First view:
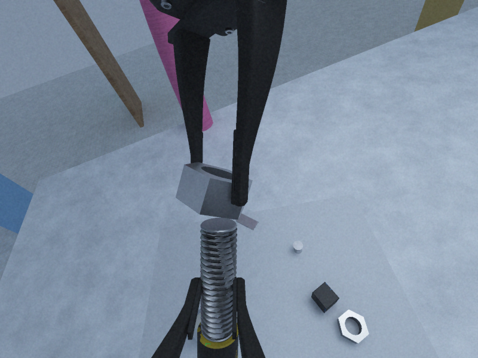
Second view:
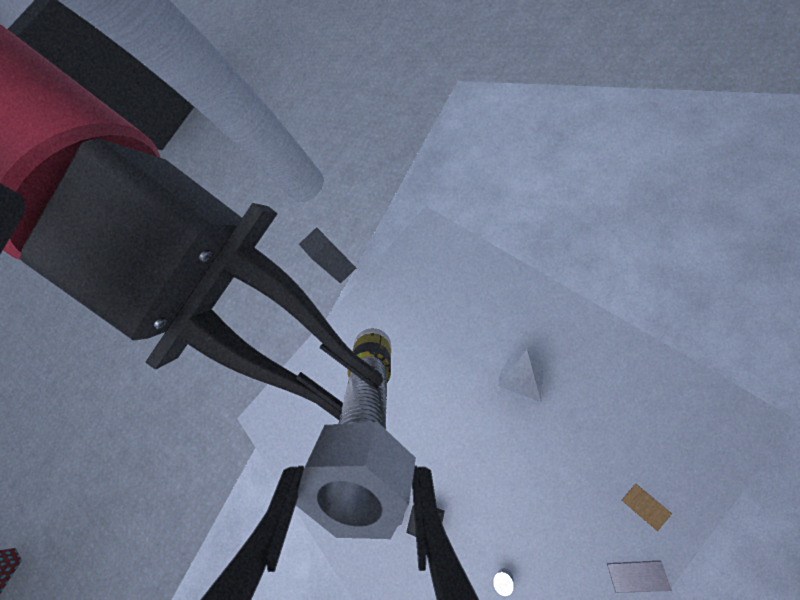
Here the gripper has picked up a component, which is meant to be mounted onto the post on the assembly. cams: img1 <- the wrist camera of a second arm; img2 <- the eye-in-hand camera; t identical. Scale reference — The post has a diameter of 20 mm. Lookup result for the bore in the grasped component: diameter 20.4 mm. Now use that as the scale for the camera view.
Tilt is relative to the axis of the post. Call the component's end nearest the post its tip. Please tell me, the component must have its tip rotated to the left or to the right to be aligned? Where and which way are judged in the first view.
To the right.
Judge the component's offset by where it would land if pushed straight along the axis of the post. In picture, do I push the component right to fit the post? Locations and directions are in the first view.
Yes
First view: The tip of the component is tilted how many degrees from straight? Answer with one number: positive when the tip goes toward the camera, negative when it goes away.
-3°
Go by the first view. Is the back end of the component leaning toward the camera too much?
Yes
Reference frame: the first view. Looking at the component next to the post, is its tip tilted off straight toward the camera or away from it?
Its tip is tilted off away from the camera.
